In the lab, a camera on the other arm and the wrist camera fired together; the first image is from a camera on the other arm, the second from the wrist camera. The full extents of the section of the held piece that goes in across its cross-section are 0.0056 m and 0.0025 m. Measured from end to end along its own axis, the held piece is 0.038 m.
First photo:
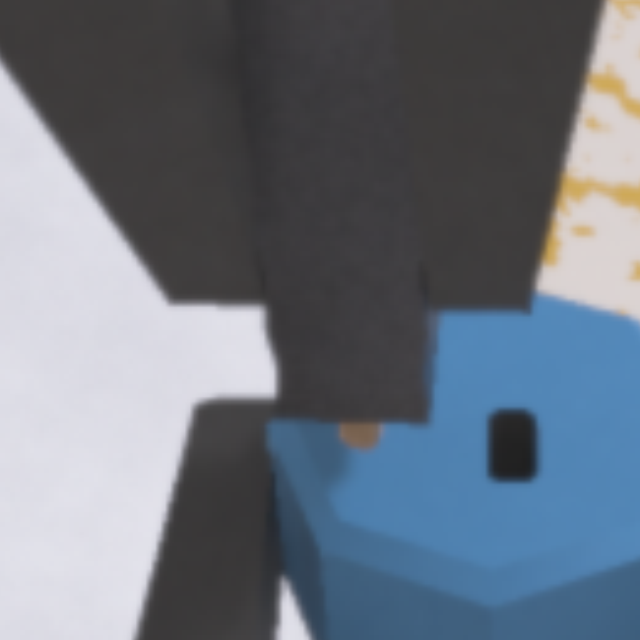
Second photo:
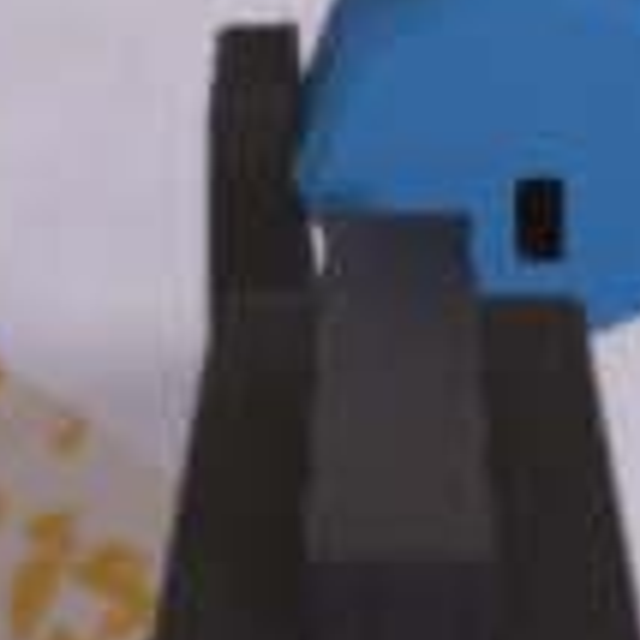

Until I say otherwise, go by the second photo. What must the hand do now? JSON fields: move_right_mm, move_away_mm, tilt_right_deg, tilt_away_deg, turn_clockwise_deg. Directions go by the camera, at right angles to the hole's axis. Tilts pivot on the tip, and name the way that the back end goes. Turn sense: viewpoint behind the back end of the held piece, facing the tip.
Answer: {"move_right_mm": 9.1, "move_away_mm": 0.1, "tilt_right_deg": 0, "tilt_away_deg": -1, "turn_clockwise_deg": -2}
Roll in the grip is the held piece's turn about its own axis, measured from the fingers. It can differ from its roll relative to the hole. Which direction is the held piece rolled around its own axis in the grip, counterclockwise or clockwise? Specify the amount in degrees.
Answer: 0°
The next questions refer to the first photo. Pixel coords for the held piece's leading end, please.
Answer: (364, 424)
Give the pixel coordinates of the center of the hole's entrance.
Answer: (512, 445)
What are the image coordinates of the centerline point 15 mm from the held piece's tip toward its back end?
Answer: (352, 238)
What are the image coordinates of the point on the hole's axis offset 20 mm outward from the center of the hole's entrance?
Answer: (514, 193)
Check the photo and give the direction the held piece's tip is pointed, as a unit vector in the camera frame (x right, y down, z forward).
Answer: [0.00, 0.78, 0.63]
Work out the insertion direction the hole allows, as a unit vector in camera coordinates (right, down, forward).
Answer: [0.00, 0.79, 0.62]
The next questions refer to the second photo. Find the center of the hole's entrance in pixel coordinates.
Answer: (540, 220)
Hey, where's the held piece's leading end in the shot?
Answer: (397, 243)
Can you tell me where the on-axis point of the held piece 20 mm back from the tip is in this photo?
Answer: (398, 425)
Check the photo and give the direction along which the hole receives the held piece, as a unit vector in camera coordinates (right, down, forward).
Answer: [0.00, -0.39, 0.92]
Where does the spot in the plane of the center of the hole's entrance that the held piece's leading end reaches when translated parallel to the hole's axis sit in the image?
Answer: (397, 228)
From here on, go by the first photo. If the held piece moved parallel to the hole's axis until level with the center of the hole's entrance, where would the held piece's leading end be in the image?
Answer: (366, 447)
